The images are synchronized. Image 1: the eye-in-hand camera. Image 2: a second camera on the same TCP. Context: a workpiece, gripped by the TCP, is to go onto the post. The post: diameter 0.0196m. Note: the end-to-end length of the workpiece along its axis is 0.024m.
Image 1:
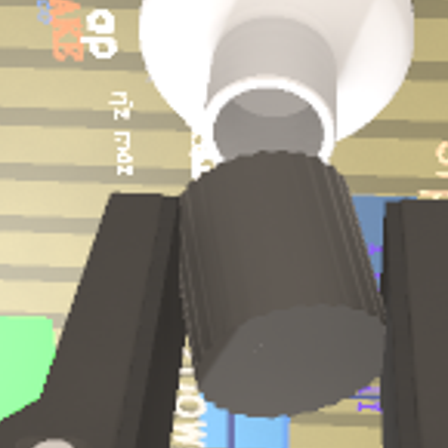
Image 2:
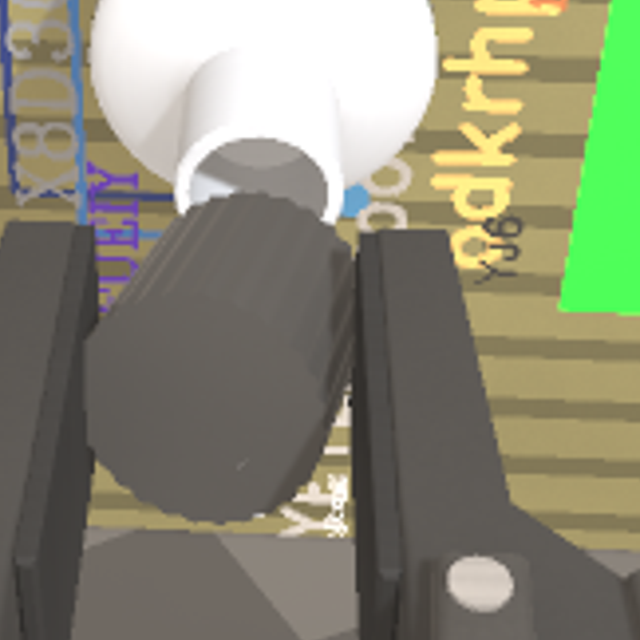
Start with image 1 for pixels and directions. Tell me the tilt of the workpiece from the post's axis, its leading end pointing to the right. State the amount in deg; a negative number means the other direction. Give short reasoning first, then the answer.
Leading end at [260, 211]
20 mm back along its center line: [289, 338]
If it were straight, that would be at [252, 315]
The difference has a component of 39.2 px to the right
At about 8.41 px/mm, that's 39.2 / 8.41 = 4.7 mm
Its rear end leans asin(4.7 / 20) = 14° that way, so its leading end points to the left
Answer: -14
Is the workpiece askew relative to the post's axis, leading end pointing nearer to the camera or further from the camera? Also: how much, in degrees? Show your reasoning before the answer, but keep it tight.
Leading end at [260, 211]
20 mm back along its center line: [289, 338]
If it were straight, that would be at [252, 315]
The difference has a component of 25.7 px further from the camera
At about 6.2 px/mm, that's 25.7 / 6.2 = 4.1 mm
Its rear end leans asin(4.1 / 20) = 12° that way, so its leading end points nearer to the camera
Answer: nearer, 12 deg
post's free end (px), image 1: [268, 134]
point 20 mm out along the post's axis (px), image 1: [261, 220]
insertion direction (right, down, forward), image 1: [0.05, -0.53, 0.84]
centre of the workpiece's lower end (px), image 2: [257, 297]
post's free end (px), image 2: [258, 194]
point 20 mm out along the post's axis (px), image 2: [254, 309]
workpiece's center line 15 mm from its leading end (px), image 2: [220, 365]
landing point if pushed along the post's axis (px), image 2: [260, 194]
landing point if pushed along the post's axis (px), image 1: [267, 134]
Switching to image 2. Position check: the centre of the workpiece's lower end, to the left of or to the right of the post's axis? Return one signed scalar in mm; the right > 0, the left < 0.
0.2
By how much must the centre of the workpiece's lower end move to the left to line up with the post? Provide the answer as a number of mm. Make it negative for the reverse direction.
0.2
